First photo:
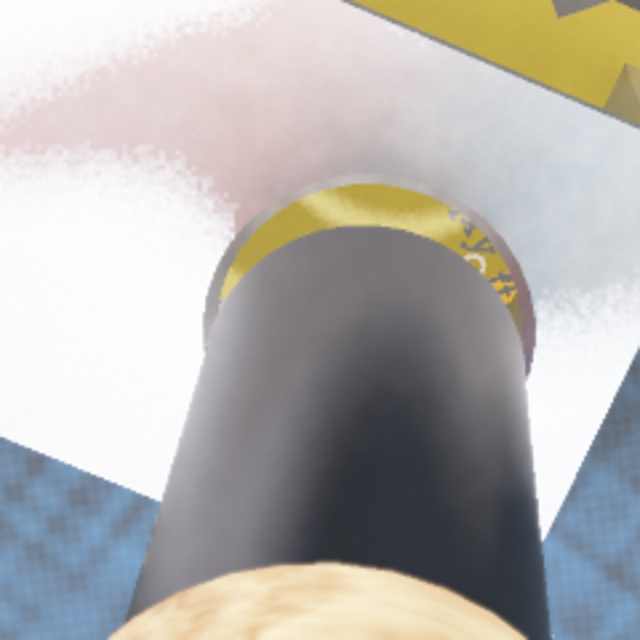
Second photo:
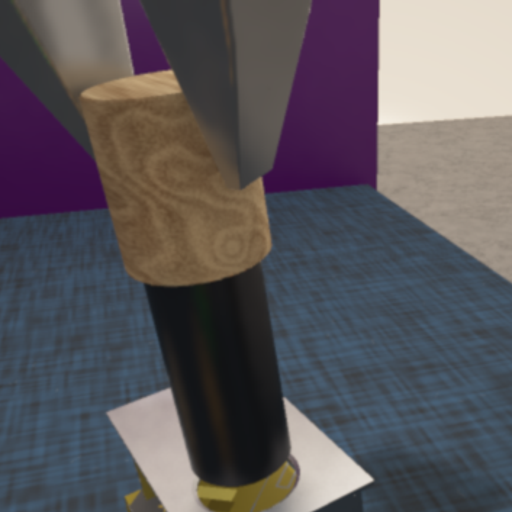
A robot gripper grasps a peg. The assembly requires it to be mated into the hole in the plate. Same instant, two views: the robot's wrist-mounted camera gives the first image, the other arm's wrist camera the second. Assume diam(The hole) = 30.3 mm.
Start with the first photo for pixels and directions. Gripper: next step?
It's lined up and straight, so slide it straight in.
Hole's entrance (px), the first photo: (368, 333)
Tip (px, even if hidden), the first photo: (365, 368)
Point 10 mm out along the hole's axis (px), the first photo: (364, 379)
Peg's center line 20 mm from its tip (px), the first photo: (355, 472)
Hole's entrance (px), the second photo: (246, 478)
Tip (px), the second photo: (241, 457)
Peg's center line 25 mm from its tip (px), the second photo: (227, 387)
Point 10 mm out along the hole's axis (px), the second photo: (240, 452)
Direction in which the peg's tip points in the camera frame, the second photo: [0.10, 0.86, 0.50]
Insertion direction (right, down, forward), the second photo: [0.10, 0.86, 0.50]
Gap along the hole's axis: 7.8 mm
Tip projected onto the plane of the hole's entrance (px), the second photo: (246, 477)
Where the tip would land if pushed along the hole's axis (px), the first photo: (368, 333)
